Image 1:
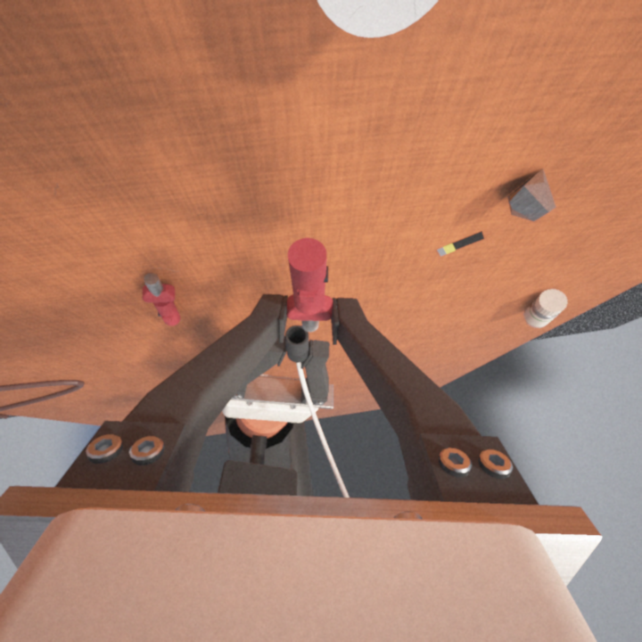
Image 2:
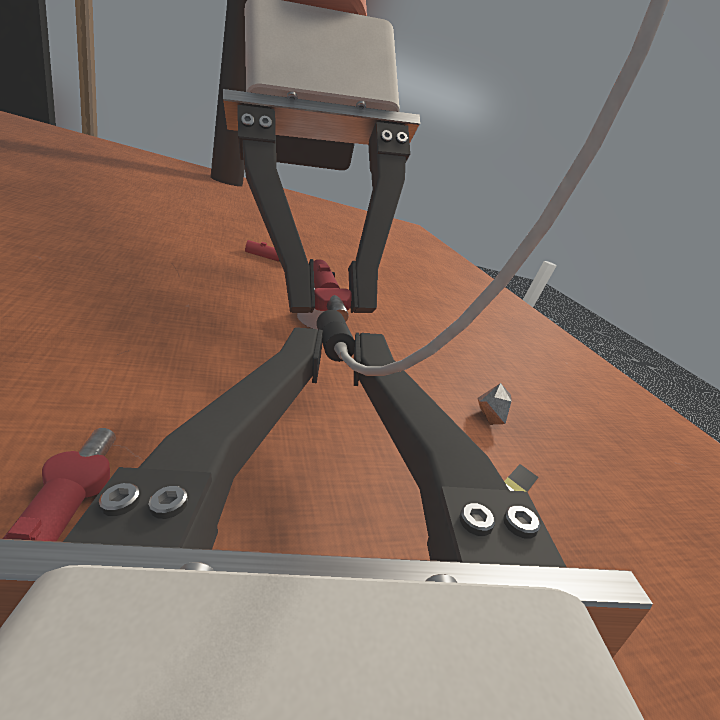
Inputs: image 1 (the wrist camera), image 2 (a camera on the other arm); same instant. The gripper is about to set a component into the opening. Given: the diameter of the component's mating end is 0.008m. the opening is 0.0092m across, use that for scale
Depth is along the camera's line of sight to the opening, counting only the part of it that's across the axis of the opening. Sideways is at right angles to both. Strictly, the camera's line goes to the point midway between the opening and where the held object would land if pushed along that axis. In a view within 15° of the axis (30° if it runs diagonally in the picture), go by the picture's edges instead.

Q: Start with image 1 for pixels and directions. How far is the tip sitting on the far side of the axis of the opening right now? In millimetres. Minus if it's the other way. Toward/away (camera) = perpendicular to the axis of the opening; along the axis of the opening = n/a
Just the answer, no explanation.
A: 1

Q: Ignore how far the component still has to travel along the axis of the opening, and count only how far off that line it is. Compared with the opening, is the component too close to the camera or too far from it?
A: Too far

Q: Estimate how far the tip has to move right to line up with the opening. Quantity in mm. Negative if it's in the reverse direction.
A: -6

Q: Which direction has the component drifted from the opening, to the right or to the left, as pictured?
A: It has drifted to the right.

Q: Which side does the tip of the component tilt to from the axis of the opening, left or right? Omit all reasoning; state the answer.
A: Right

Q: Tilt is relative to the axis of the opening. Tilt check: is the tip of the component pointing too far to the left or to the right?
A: right

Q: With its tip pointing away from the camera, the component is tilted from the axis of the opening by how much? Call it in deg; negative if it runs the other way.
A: 5.0

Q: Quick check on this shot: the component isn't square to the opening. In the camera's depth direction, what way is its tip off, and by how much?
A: Away from the camera, 5.0°
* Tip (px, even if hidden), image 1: x=310, y=324
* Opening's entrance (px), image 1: x=297, y=335
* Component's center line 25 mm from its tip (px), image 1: x=309, y=301
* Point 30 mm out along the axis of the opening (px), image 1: x=296, y=306
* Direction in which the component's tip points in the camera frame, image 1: [0.00, 0.35, 0.94]
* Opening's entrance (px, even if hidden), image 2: x=330, y=322
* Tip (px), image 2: x=340, y=317
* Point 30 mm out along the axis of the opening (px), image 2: x=320, y=298
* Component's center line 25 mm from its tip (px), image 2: x=329, y=294
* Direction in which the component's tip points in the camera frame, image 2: [0.24, 0.55, -0.80]
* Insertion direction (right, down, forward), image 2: [0.21, 0.48, -0.85]
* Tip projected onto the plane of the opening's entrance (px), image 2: x=344, y=326
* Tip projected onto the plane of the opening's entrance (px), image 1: x=309, y=333
